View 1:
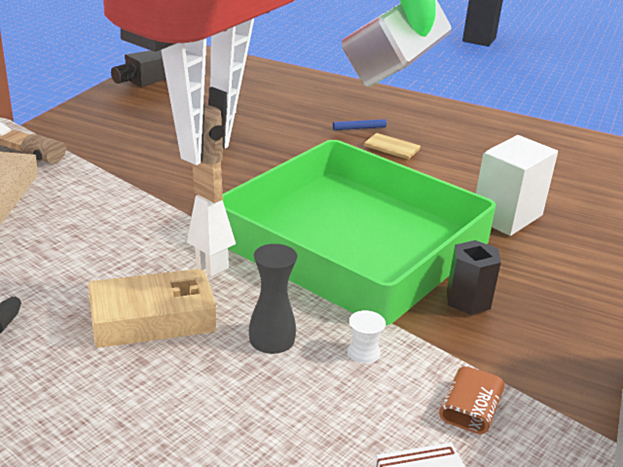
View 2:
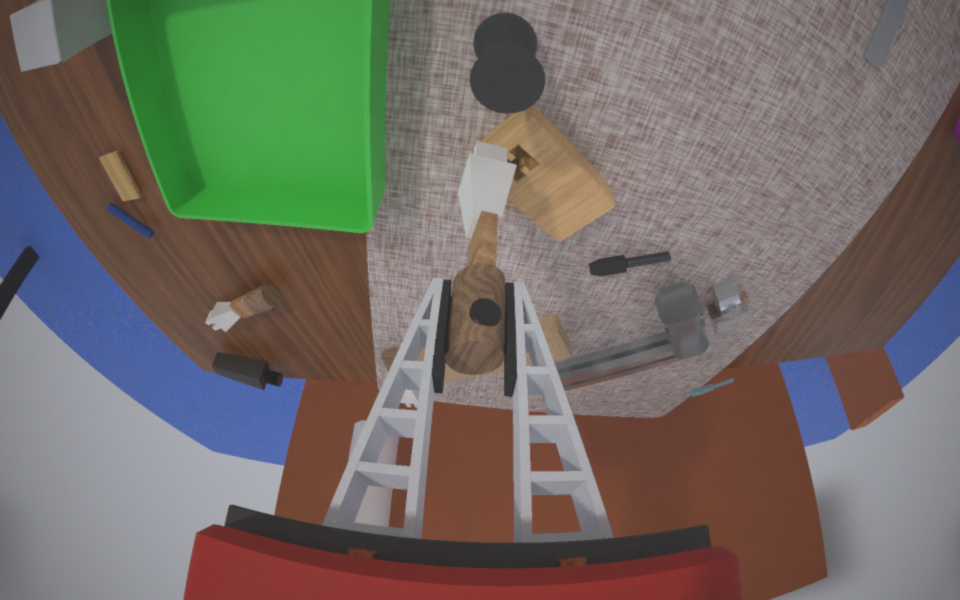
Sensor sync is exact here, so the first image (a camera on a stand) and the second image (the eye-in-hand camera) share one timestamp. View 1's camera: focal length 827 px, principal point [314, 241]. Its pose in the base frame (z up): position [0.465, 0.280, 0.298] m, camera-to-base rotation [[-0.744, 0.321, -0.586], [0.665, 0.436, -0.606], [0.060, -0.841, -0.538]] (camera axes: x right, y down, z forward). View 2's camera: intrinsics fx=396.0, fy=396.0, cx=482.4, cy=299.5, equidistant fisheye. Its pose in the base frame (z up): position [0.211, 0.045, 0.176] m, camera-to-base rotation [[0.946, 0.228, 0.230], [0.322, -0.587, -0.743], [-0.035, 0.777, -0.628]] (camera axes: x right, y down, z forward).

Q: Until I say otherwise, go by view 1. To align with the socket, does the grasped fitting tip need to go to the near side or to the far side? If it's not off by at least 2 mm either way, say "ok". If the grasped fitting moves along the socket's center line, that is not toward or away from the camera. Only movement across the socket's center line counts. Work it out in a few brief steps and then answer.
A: View 1: tip at [212, 268], socket at [185, 287]
View 2: tip at [487, 155], socket at [517, 164]
Let g be the gap along the axis, d the offset away from view 1's camera, and s the offset to the right in view 1
s ≈ 15.8 mm
In view 1 it looks 10.3 mm out along the axis: 0.81 g + 0.59 d - 0.01 s = 10.3
In view 2 it looks -12.4 mm across the axis (right is positive): -0.86 d - 0.51 s = -12.4
Solving: g = 9.2 mm, d = 5.0 mm
Final answer: near side
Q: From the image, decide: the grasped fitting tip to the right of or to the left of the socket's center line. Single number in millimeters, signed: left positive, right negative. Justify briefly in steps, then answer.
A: Tip at [212, 268], socket at [185, 287]
Gap along the axis ≈ 9.2 mm
Pushed straight in, it lands at [212, 281]
Its miss has a component of 27.9 px right
Scale that way ≈ 1.76 px/mm
Offset = 27.9 / 1.76 = 15.9 mm
Final answer: -15.9
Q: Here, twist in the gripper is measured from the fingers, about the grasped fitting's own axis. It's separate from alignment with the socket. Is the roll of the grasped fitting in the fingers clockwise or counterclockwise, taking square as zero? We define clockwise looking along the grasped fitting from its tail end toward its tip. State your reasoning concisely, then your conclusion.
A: Across its tip, its midline runs from [204, 272] to [221, 264]
Square in the fingers, that would run from [206, 273] to [219, 263]
So it's rolled about 13° clockwise
Final answer: clockwise
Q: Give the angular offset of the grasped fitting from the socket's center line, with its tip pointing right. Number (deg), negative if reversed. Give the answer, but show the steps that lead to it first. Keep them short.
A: Tip at [212, 268]
50 mm back along its center line: [208, 189]
If it were straight, that would be at [212, 191]
The difference has a component of 4.0 px left
At about 1.87 px/mm, that's 4.0 / 1.87 = 2.1 mm
Its tail end leans asin(2.1 / 50) = 2° that way, so its tip points right
Final answer: 2
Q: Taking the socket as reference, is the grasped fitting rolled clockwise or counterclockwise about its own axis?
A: counterclockwise
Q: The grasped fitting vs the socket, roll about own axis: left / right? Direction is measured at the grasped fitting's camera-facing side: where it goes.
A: right
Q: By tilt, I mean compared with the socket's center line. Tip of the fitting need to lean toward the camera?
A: No
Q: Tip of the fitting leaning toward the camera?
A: Yes
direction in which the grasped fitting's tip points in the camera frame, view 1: [-0.01, 0.86, 0.50]
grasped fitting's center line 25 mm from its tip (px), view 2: [485, 191]
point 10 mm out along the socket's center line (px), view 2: [518, 176]
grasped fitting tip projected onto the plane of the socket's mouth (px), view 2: [488, 145]
